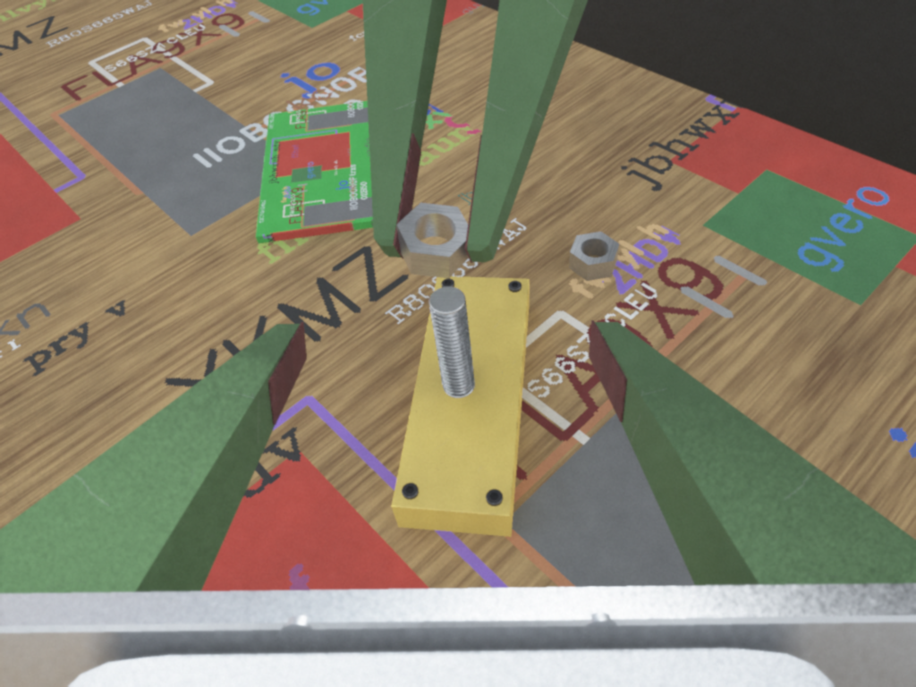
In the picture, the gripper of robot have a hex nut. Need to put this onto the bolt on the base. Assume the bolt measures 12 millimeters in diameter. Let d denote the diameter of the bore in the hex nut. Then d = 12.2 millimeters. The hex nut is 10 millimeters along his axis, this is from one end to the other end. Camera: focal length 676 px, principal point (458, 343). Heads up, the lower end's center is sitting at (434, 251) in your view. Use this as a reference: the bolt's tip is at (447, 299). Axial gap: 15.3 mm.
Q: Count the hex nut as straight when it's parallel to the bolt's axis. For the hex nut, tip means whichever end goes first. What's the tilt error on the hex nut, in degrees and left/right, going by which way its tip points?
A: 6° left

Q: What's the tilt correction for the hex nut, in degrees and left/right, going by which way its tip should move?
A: 6° right

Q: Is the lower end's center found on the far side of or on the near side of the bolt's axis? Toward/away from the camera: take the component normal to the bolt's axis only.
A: Far side

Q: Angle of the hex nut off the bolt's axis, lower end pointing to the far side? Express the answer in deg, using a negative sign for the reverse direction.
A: 7

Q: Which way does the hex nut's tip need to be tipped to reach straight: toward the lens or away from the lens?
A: Toward the lens, by 7°.
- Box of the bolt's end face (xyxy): [428, 285, 465, 312]
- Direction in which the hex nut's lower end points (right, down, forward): [-0.04, 0.54, 0.84]
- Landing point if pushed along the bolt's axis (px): (439, 287)
